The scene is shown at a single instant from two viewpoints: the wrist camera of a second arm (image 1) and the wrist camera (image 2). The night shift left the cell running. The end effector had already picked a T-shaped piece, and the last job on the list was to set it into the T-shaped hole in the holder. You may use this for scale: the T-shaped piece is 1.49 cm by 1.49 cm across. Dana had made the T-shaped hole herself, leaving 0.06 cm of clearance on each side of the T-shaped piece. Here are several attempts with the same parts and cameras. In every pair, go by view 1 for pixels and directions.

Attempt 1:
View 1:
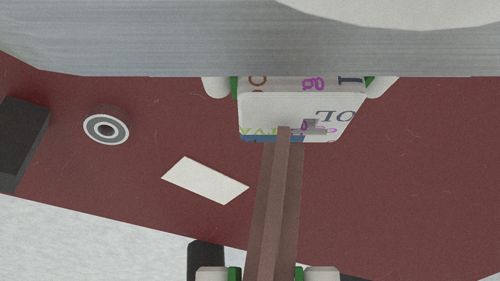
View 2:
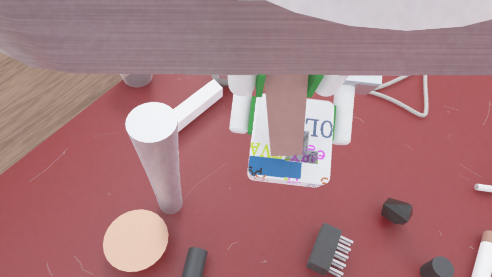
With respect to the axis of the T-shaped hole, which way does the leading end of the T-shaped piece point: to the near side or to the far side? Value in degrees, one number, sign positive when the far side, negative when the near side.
18
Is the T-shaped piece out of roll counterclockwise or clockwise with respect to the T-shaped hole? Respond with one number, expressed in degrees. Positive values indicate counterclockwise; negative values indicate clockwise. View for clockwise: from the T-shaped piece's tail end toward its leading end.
7
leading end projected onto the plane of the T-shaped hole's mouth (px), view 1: [283, 127]
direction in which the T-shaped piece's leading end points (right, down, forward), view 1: [0.15, -0.79, 0.60]

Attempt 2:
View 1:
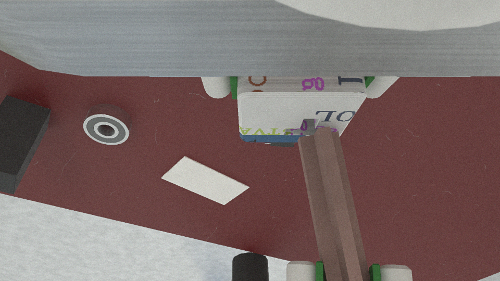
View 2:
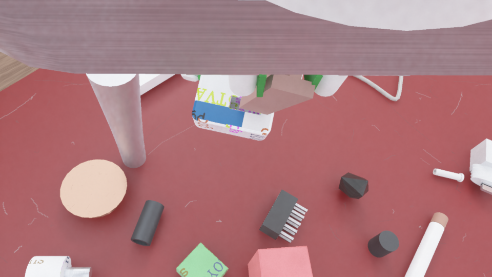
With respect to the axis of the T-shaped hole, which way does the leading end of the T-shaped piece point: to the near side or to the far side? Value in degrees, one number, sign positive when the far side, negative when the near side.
-8
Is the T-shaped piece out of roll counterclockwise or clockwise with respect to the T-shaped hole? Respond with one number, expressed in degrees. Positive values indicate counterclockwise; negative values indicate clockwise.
0
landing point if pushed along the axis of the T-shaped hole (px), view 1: [319, 127]
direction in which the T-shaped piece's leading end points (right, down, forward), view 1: [-0.15, -0.96, 0.23]
